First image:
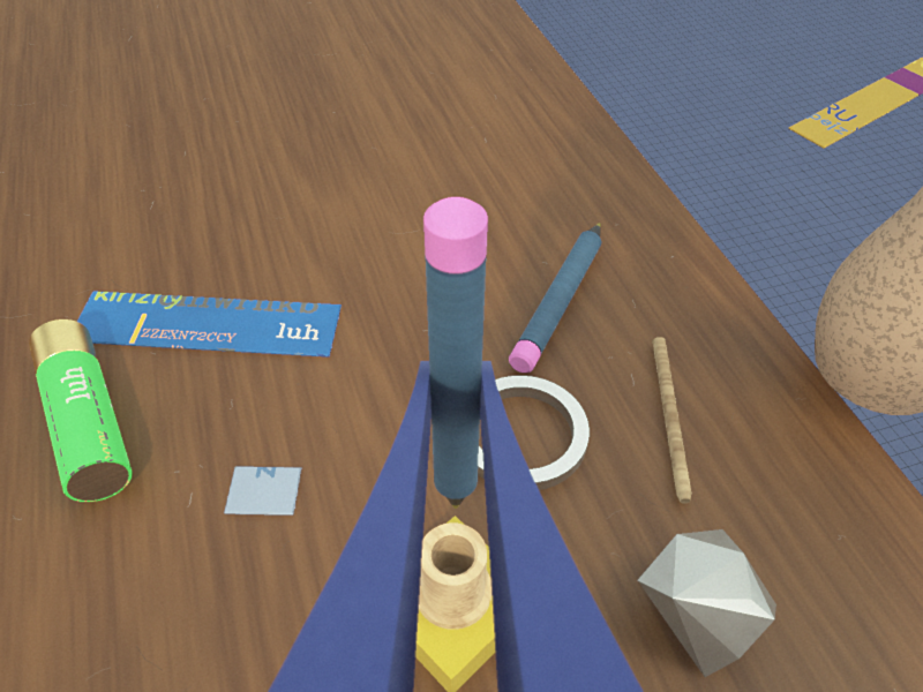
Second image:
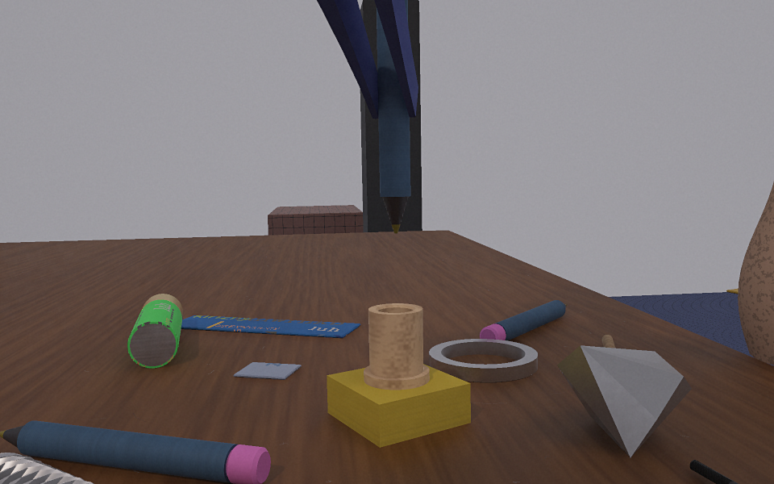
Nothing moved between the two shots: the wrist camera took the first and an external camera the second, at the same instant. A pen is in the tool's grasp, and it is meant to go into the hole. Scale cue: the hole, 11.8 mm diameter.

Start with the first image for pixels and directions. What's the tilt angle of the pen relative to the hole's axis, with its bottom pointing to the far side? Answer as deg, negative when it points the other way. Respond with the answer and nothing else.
0

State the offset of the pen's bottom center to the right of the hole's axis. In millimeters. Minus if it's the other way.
0.7

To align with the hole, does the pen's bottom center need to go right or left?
left

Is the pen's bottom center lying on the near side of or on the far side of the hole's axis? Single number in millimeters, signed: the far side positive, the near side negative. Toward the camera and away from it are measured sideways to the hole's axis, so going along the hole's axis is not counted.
-0.5
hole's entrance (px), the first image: x=453, y=553
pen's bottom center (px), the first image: x=455, y=506
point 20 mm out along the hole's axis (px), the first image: x=452, y=516
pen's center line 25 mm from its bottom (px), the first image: x=455, y=449
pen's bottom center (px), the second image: x=396, y=233
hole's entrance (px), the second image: x=395, y=308
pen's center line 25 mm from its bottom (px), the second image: x=394, y=157
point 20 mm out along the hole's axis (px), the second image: x=394, y=249
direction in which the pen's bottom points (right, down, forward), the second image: [0.02, 0.99, 0.10]
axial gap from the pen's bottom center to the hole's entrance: 25.3 mm
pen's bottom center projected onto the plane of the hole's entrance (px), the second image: x=397, y=309
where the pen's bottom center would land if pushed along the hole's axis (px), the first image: x=455, y=554
